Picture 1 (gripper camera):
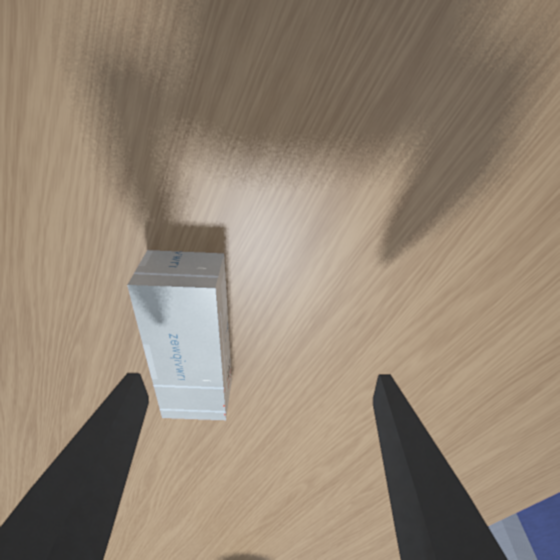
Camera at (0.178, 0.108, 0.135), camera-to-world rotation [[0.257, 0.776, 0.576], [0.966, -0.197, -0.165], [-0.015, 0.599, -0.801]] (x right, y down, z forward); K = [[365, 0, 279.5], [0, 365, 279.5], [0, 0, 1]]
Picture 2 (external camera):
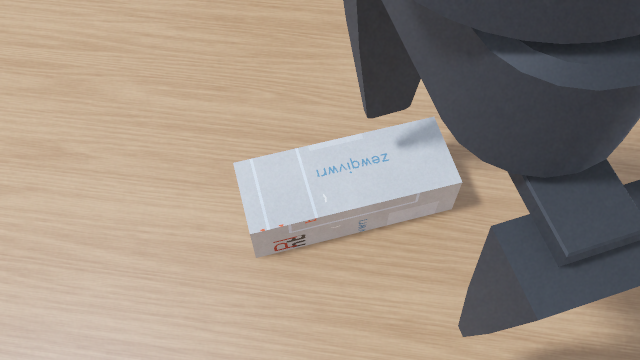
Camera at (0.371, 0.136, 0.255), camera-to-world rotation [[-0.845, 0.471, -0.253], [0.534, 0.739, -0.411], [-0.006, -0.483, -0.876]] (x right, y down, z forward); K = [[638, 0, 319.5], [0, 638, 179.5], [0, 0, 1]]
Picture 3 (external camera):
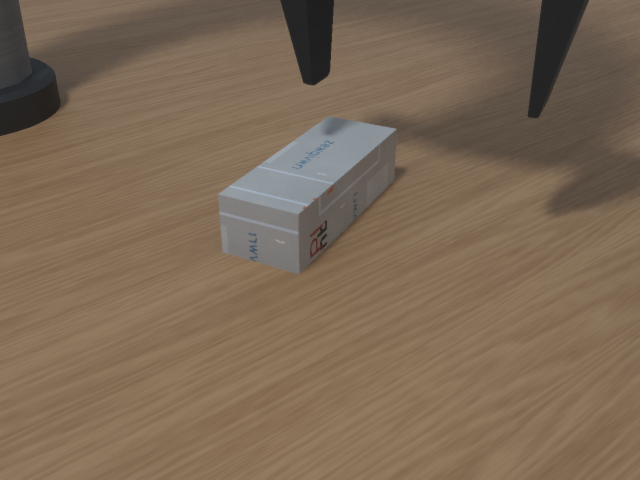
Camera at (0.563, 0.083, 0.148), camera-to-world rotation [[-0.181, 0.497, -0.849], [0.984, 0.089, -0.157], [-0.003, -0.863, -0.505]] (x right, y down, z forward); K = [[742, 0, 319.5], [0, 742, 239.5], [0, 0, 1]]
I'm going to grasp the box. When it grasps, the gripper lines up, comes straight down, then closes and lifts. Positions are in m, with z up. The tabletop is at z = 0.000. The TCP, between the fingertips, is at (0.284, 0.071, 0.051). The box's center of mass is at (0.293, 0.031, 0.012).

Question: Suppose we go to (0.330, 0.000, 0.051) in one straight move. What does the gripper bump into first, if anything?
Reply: Nothing
